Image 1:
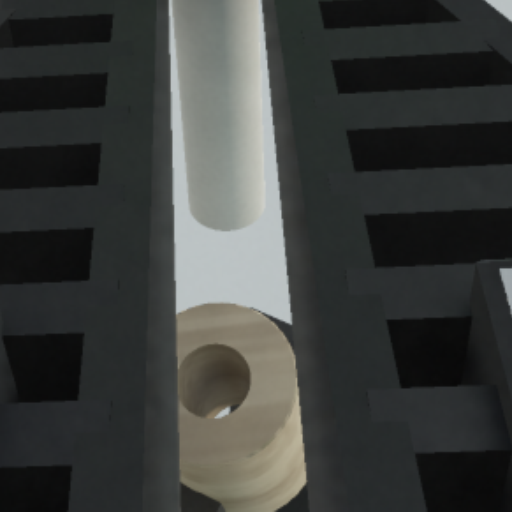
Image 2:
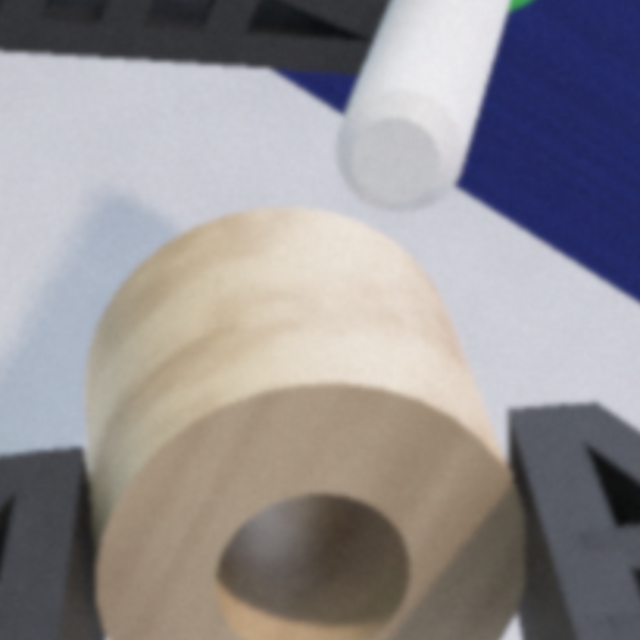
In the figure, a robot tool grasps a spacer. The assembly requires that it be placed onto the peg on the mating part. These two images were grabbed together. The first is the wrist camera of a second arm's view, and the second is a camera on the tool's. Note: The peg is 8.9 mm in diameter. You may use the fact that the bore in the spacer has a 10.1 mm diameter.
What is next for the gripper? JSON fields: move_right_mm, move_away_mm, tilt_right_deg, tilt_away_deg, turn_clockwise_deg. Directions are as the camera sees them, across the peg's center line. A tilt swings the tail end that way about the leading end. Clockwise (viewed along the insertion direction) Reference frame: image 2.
{"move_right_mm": 2.5, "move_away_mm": -2.8, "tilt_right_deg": -16, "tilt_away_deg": 7, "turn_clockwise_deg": 0}
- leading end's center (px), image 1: (212, 380)
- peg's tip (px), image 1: (227, 212)
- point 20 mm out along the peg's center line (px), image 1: (233, 325)
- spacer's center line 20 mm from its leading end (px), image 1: (240, 436)
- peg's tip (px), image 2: (395, 160)
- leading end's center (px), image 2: (271, 385)
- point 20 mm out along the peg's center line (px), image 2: (348, 296)
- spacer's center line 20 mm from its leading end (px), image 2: (311, 569)
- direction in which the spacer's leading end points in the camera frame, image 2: [-0.07, -0.63, 0.77]
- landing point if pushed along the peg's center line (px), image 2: (348, 183)
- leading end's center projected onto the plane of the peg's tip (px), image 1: (200, 225)

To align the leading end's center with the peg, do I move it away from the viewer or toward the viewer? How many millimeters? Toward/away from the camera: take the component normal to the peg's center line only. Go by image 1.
away, 2 mm

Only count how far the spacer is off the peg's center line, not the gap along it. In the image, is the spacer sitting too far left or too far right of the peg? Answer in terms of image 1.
Left

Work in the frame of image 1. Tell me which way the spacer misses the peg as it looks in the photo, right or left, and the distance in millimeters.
Left, 3 millimeters
